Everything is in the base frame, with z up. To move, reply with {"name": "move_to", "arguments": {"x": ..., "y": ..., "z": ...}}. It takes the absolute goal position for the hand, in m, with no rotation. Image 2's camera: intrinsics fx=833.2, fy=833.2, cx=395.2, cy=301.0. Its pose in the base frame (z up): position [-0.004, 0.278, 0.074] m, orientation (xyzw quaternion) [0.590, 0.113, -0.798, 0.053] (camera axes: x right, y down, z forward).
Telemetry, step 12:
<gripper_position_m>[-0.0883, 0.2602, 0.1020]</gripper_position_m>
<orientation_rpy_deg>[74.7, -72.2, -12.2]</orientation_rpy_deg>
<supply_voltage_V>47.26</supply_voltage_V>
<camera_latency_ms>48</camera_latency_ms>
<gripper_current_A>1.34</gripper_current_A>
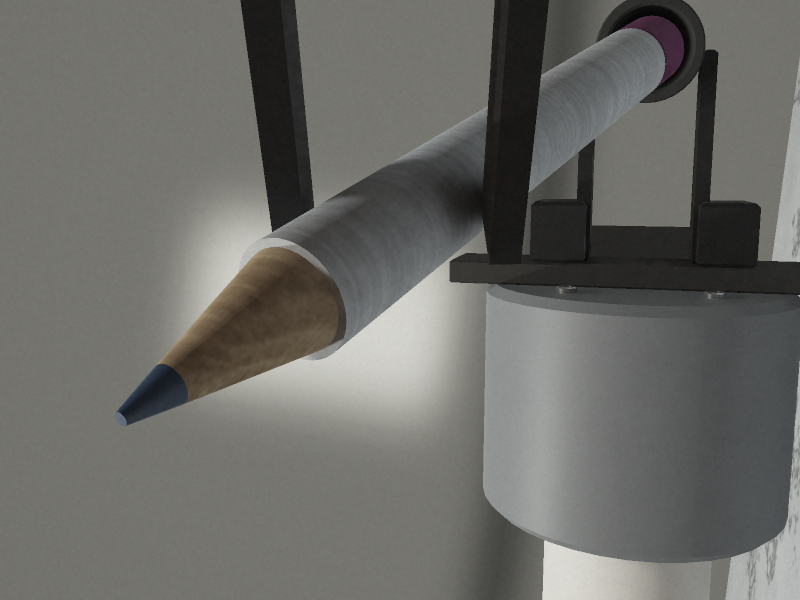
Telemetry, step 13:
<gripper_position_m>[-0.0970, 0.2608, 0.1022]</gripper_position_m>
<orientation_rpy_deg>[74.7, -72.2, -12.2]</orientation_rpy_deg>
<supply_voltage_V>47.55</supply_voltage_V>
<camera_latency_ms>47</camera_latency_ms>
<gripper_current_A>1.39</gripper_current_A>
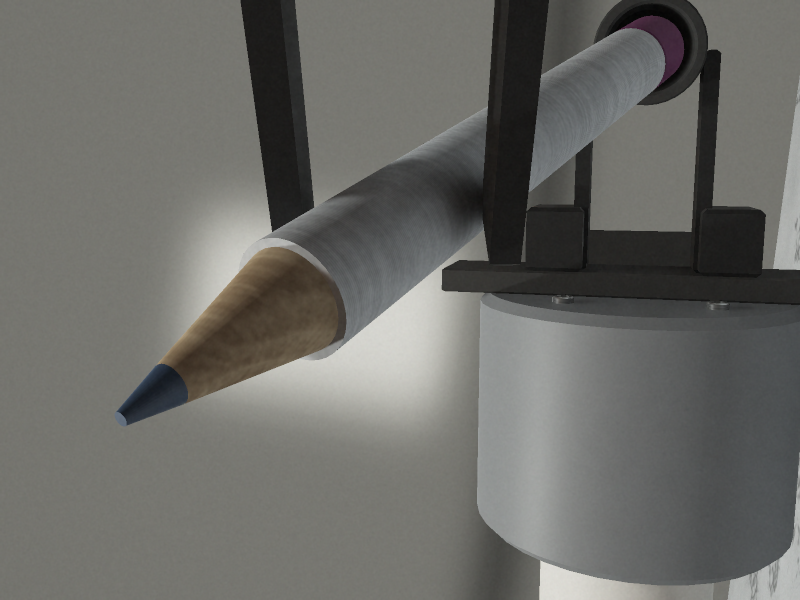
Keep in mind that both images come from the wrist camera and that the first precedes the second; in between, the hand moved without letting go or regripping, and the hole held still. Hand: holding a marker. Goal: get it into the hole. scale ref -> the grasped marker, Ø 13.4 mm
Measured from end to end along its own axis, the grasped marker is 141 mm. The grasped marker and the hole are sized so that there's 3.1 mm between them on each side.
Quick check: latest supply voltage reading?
47.55 V

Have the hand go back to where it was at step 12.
{"name": "move_to", "arguments": {"x": -0.0883, "y": 0.2602, "z": 0.1020}}
